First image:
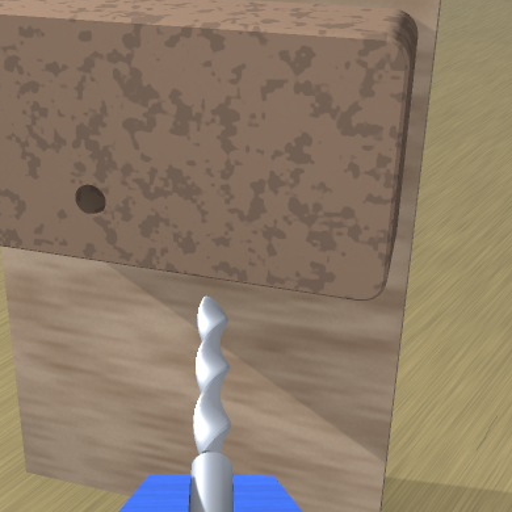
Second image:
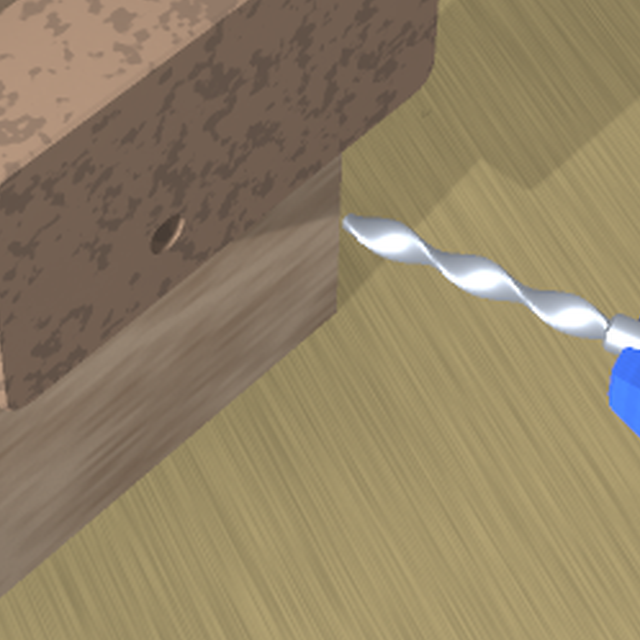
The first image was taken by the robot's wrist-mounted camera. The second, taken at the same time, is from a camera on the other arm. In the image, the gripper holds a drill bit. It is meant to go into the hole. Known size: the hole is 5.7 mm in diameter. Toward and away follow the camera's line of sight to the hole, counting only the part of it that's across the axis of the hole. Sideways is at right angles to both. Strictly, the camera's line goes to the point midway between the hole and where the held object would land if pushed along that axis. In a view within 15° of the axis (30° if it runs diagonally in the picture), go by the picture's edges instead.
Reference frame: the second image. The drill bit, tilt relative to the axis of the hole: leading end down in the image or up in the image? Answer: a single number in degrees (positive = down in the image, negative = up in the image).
14
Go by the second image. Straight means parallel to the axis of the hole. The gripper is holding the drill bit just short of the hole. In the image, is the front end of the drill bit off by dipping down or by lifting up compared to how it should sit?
down
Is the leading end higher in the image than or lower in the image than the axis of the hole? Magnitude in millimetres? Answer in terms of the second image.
Higher, 15 mm
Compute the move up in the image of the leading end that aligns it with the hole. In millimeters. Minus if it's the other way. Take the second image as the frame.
-15
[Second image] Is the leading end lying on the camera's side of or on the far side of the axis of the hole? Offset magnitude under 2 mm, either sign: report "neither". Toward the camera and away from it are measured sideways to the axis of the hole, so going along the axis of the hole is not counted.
Far side
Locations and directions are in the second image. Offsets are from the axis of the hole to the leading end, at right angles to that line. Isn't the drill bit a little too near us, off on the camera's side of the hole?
No
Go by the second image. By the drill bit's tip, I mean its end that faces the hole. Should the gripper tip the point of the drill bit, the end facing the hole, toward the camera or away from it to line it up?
Away from it
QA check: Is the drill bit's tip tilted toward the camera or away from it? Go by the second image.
The tip is tilted 8° toward the camera.
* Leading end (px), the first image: [213, 307]
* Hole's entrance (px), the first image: [90, 200]
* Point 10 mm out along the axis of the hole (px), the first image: [65, 225]
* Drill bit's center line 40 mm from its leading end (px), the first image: [211, 487]
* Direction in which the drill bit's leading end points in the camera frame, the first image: [0.03, -0.41, 0.91]
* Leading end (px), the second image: [348, 221]
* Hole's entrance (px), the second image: [166, 234]
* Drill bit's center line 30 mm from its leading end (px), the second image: [562, 310]
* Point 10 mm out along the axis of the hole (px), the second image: [224, 280]
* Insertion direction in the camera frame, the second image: [-0.71, -0.50, 0.49]
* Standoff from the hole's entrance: 8 mm
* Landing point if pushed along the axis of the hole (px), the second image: [302, 187]
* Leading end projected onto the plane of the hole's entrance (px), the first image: [226, 282]
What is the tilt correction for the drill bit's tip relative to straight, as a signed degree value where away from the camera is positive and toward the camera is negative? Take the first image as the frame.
-9°
